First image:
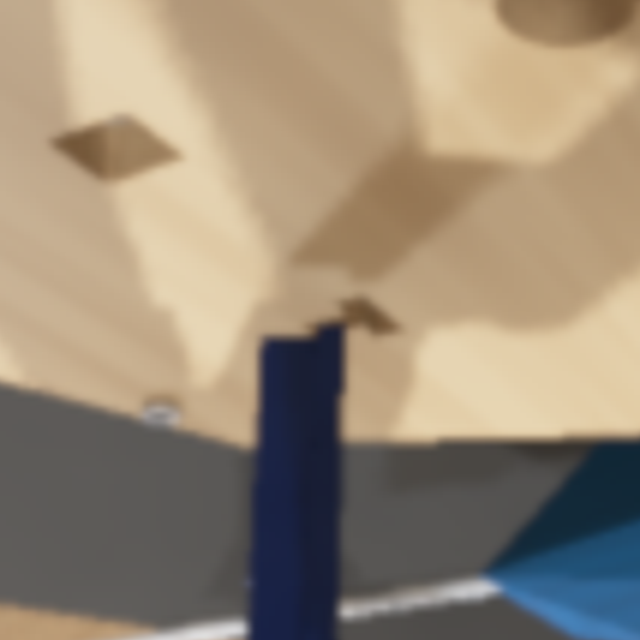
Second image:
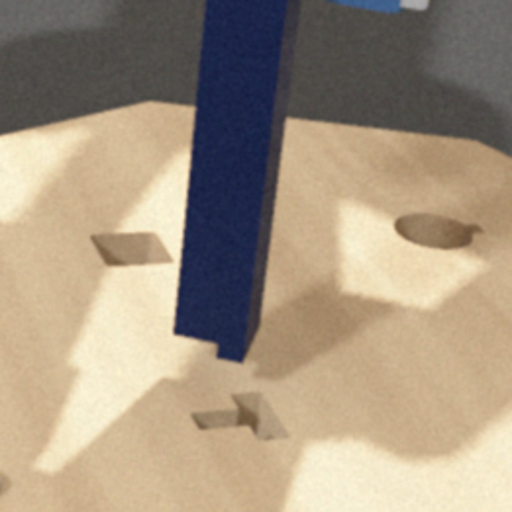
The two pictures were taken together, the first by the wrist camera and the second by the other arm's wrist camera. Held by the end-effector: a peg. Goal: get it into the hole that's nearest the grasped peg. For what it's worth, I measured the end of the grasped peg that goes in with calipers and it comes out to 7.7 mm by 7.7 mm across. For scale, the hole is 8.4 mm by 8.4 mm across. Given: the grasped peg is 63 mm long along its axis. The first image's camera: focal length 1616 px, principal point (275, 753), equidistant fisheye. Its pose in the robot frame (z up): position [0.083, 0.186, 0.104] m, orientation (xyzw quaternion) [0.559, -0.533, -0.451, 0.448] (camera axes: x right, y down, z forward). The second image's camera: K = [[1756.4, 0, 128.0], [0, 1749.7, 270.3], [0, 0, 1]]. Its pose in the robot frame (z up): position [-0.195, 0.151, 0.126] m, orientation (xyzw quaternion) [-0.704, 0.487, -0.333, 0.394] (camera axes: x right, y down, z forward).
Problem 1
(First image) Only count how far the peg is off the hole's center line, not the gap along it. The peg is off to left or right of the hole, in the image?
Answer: Left

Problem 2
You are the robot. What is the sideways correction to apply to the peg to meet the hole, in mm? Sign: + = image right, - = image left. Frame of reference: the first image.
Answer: +4.0 mm

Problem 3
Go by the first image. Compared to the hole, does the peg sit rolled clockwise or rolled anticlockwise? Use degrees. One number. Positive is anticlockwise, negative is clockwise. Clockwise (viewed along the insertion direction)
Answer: -32

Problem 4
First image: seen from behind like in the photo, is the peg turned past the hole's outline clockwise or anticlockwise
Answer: clockwise

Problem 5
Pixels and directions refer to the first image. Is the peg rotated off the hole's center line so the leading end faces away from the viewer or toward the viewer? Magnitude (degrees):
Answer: 0°

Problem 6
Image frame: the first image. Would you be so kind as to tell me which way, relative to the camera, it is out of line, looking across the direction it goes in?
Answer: Toward the camera

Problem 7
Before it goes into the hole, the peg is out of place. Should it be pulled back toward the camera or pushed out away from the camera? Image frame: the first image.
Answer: Pushed out
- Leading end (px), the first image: (302, 341)
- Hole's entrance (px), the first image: (346, 322)
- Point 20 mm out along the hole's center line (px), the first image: (343, 520)
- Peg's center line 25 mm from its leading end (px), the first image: (293, 607)
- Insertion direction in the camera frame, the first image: [0.03, -0.98, 0.19]
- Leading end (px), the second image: (213, 337)
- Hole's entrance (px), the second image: (235, 417)
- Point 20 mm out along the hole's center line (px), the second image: (260, 233)
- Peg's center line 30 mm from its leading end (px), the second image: (245, 51)
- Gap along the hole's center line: 0.0049 m
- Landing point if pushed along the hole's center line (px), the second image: (207, 379)
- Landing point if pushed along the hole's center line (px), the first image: (303, 293)

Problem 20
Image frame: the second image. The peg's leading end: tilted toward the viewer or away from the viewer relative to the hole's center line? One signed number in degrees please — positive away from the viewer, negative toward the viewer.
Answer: 0

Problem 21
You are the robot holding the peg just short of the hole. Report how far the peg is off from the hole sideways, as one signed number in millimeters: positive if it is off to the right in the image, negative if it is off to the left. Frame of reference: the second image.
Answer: -3.1 mm

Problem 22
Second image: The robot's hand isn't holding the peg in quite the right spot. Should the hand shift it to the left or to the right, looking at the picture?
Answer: It should shift it to the right.
